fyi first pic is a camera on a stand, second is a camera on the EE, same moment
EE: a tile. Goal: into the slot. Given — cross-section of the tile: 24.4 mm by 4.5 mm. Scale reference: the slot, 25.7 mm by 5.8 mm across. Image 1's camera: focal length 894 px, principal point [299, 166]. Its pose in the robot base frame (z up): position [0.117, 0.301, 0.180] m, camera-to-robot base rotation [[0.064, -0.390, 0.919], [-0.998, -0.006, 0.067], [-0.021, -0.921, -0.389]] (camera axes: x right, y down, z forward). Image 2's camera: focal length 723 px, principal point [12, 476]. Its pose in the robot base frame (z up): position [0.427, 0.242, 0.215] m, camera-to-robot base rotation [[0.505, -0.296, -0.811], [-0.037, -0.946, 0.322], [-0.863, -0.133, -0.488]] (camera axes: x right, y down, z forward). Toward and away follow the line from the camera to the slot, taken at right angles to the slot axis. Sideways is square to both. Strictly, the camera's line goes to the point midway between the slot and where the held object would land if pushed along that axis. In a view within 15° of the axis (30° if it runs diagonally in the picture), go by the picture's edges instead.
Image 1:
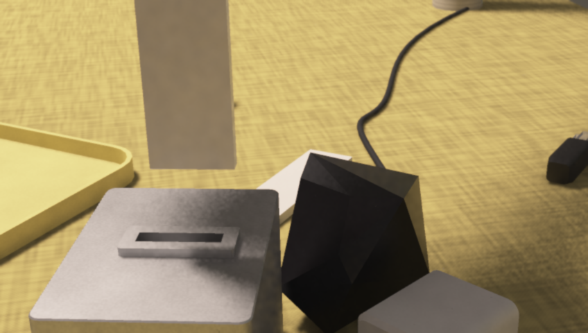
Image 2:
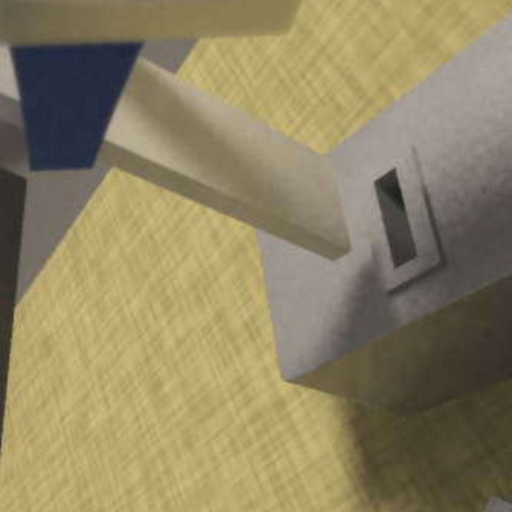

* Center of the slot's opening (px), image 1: [179, 237]
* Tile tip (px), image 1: [193, 166]
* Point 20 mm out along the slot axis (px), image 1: [174, 175]
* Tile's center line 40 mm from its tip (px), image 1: [183, 29]
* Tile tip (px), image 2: [333, 210]
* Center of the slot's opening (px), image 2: [394, 217]
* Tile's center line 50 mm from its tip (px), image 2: [164, 128]
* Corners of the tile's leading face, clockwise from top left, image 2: [315, 172], [332, 159], [352, 250], [334, 262]
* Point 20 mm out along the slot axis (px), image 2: [341, 190]
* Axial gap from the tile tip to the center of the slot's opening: 23 mm
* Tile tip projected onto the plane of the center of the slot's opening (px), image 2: [396, 240]
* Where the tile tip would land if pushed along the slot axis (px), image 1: [198, 239]

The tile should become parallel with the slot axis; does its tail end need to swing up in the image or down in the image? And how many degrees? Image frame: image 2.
0°

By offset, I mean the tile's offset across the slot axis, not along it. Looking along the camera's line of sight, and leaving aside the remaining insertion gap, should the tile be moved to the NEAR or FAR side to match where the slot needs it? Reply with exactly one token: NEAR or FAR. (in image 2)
FAR

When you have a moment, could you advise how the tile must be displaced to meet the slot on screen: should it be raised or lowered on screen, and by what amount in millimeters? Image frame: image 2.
Raised, 4 mm

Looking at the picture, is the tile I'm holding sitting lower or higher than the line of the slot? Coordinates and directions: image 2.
lower
